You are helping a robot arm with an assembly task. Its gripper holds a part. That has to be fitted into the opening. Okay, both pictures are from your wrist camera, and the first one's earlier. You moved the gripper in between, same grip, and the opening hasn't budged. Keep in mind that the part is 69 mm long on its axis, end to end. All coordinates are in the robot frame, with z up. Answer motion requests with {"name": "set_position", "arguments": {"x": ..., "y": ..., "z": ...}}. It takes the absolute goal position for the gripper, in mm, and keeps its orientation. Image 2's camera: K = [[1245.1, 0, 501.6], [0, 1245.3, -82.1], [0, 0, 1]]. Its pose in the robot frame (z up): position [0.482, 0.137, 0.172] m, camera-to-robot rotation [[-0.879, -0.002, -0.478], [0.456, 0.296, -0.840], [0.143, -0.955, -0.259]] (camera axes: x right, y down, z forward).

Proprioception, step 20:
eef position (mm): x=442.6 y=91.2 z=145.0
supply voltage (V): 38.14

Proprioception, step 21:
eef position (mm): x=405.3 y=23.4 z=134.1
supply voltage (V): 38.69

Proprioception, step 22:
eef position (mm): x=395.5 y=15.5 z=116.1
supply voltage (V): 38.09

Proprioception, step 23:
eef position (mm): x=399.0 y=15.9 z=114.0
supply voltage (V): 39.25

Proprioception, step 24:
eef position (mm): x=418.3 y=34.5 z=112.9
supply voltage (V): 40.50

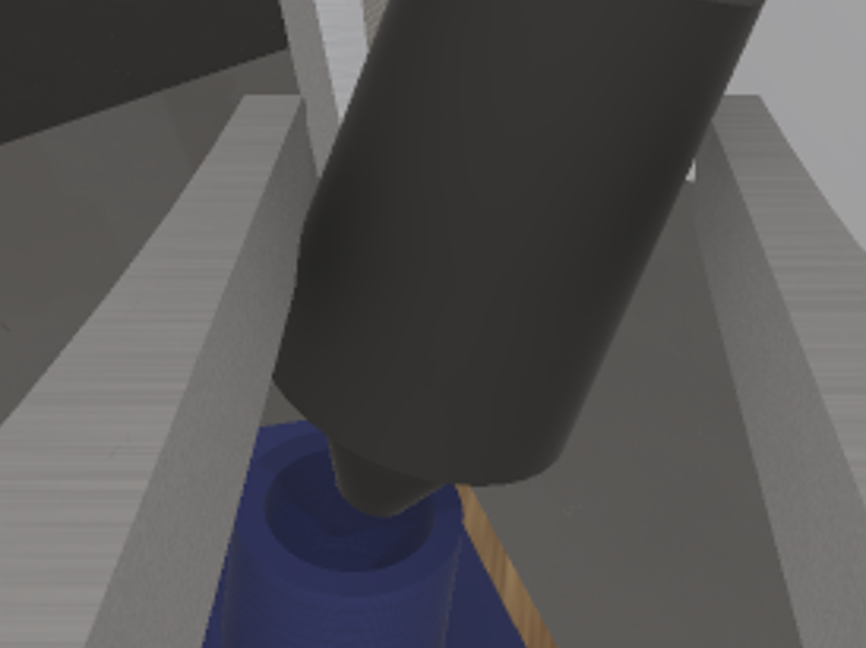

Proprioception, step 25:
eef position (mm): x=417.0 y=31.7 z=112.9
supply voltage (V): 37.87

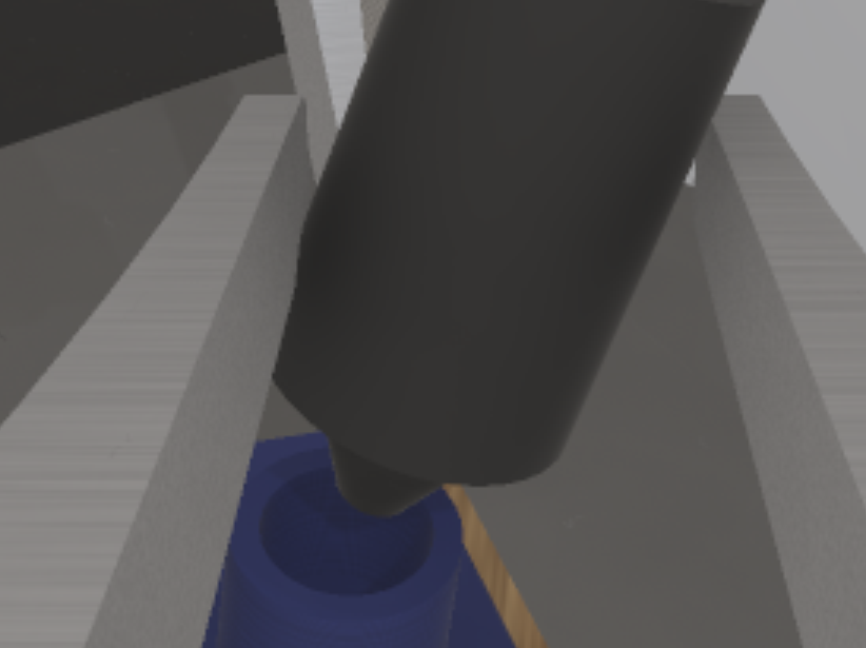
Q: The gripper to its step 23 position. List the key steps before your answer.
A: Now at x=417.0 y=31.7 z=112.9
Move by x=-18.0 y=-15.8 z=1.1
x: 417.0 - 18.0 = 399.0
y: 31.7 - 15.8 = 15.9
z: 112.9 + 1.1 = 114.0
=> {"name": "set_position", "arguments": {"x": 399.0, "y": 15.9, "z": 114.0}}
